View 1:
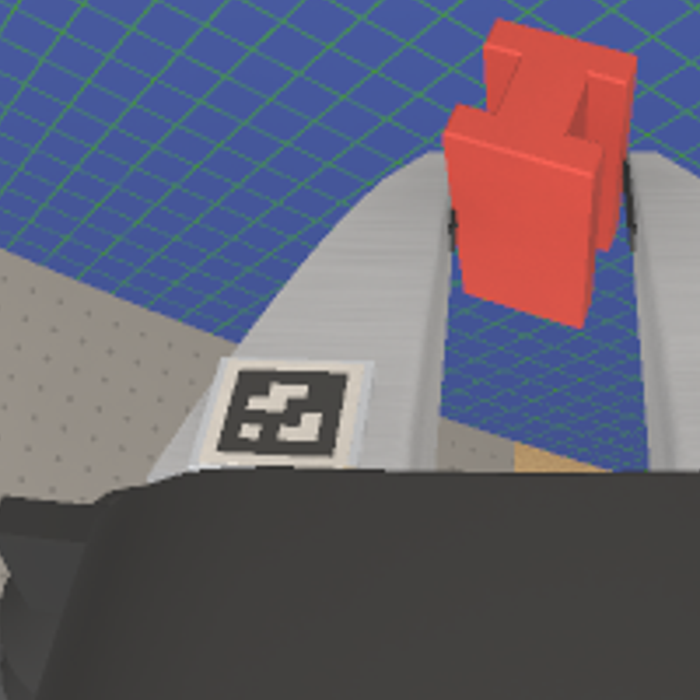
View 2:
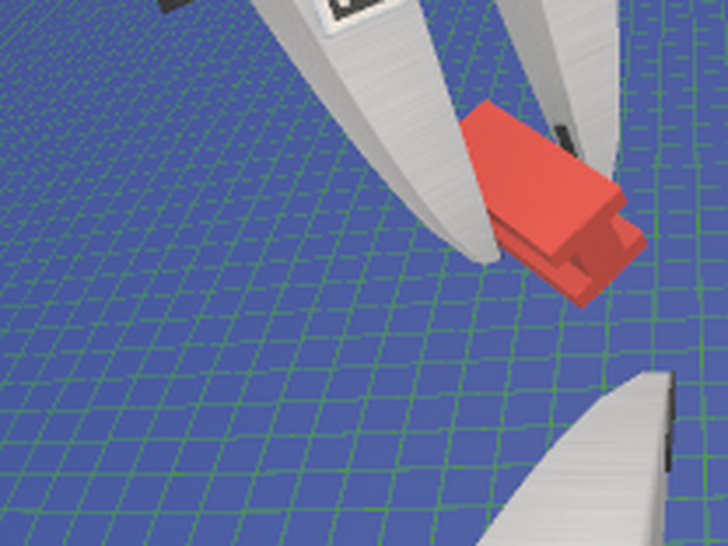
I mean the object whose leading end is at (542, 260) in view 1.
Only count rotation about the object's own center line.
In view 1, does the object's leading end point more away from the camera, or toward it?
Away

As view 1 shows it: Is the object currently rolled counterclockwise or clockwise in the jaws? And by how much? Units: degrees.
Clockwise, 19 degrees
